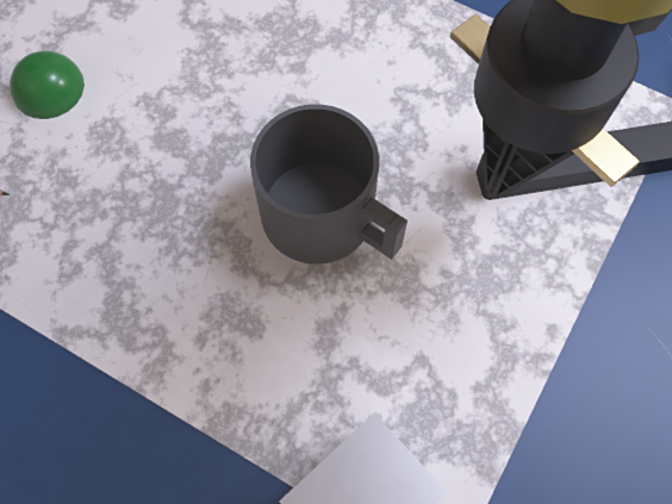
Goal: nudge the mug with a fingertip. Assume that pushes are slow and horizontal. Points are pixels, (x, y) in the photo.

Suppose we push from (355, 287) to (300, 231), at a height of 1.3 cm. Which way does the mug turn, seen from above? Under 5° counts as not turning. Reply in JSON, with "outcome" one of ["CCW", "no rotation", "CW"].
{"outcome": "CW"}
